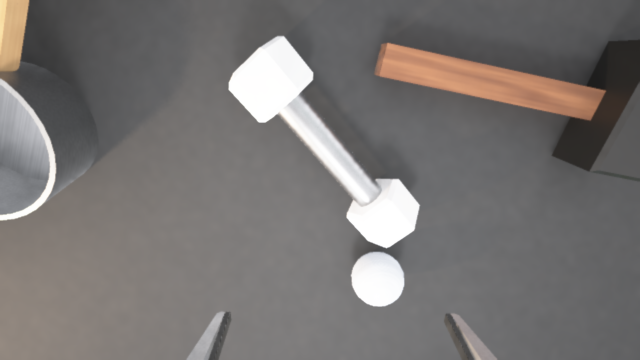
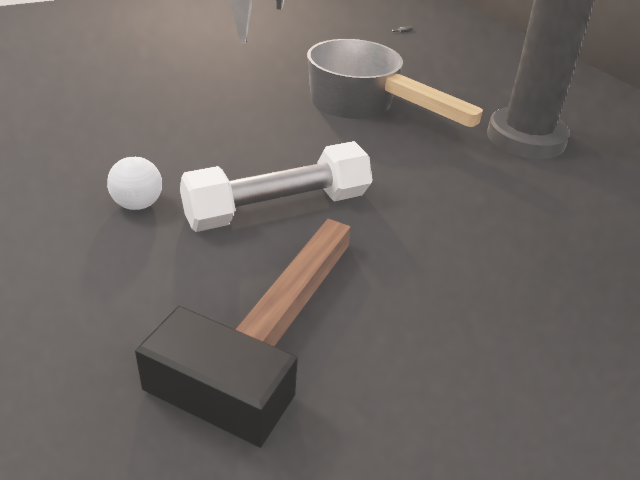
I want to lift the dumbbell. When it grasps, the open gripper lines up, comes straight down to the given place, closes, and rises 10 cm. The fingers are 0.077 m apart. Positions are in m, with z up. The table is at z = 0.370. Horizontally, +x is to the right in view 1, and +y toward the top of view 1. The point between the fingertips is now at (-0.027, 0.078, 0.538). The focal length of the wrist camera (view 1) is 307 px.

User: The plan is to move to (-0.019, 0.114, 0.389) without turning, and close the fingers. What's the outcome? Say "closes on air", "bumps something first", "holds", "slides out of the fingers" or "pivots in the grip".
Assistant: pivots in the grip

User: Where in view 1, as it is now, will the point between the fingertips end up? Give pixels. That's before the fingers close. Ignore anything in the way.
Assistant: (337, 127)

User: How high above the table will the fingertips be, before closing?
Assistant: 0.019 m

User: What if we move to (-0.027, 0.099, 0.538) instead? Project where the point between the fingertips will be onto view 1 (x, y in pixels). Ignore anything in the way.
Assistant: (339, 268)

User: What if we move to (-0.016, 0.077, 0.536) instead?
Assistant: (367, 313)

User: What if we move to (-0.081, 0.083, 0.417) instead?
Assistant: (252, 179)

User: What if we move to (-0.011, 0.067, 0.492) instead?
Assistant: (363, 262)

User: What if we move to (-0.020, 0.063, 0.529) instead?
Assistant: (352, 324)

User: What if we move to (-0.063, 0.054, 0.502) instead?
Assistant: (259, 296)

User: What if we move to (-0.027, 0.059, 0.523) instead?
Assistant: (335, 320)

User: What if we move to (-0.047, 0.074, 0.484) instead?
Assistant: (293, 241)
